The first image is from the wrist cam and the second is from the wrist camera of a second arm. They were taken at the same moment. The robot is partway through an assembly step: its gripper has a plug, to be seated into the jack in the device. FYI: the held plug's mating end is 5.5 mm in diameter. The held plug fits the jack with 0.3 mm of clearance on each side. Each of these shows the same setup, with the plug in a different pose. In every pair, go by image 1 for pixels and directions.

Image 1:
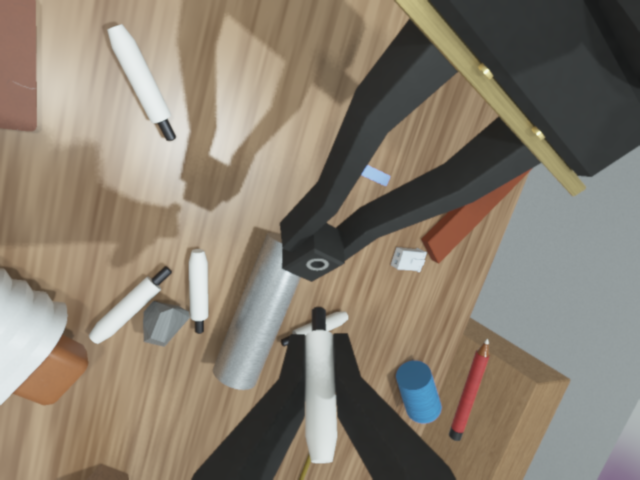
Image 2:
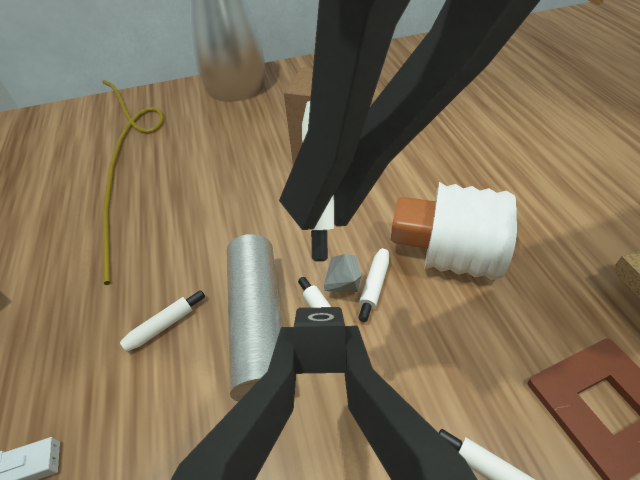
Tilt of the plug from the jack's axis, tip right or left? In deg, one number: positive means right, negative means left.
0.0
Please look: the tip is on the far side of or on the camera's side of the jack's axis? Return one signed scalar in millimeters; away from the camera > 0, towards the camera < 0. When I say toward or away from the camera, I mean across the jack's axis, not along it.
0.0
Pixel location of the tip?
(318, 308)
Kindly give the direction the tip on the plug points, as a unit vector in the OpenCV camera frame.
[-0.02, -0.82, 0.57]

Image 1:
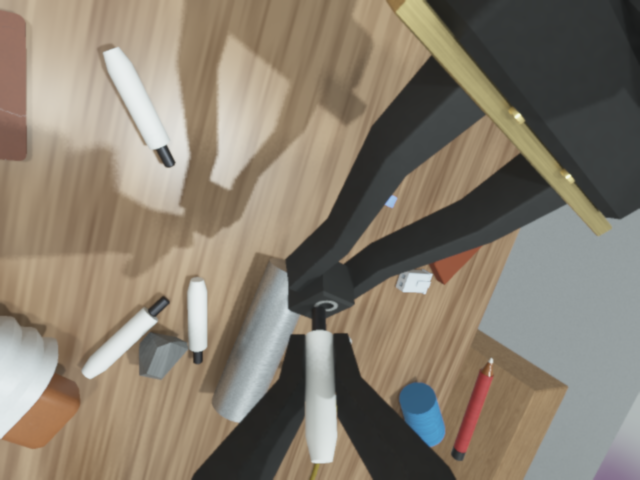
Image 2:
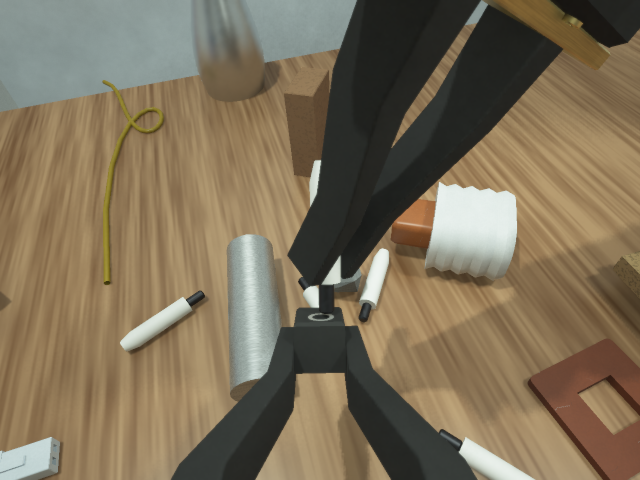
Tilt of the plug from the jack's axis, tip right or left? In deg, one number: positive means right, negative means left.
0.0
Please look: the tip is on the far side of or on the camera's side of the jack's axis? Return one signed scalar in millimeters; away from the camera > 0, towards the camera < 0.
0.0
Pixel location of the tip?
(318, 308)
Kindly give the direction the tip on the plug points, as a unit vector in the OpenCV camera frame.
[-0.02, -0.82, 0.57]
